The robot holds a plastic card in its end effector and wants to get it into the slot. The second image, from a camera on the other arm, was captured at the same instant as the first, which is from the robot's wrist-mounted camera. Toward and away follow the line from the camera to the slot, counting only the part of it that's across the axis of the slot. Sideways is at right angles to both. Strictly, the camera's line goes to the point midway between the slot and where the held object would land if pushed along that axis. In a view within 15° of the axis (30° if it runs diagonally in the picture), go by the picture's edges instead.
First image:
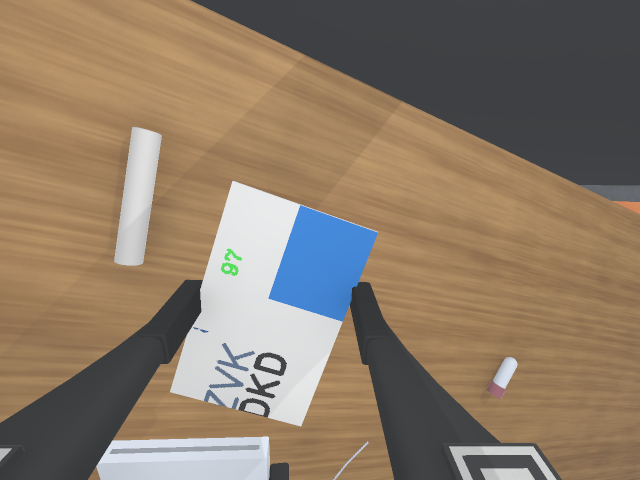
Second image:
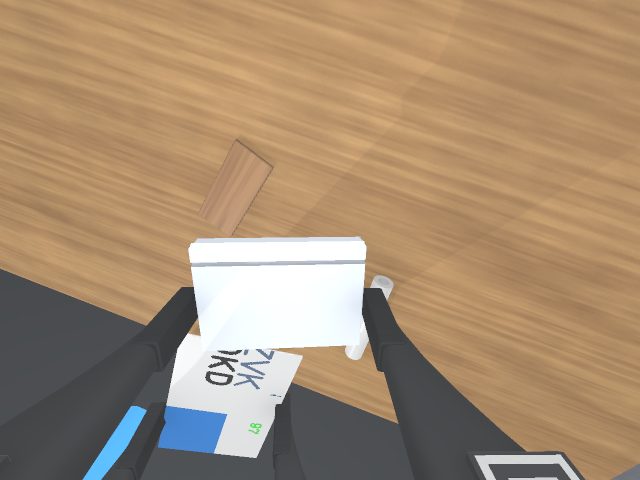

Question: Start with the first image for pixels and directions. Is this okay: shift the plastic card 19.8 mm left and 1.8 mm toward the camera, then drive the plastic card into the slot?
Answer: Not yet. Tilt the plastic card's rear end 20° left, pivoting on its tip. Then make that move, and push it straight in.
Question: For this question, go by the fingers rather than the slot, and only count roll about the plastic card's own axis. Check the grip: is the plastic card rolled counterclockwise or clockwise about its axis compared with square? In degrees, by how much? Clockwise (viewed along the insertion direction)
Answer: Counterclockwise, 1°
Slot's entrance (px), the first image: (186, 449)
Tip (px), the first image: (237, 409)
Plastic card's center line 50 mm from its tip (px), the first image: (275, 298)
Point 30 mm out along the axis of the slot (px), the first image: (175, 387)
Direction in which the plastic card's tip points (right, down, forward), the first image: [-0.34, 0.93, 0.17]
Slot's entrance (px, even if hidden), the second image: (283, 341)
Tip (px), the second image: (244, 344)
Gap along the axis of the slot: 8.6 mm
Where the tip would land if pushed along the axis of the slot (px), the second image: (243, 328)
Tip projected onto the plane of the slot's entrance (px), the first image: (238, 424)
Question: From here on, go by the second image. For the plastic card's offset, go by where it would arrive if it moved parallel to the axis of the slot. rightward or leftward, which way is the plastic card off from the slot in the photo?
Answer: leftward
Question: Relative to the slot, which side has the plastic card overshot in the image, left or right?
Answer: Left
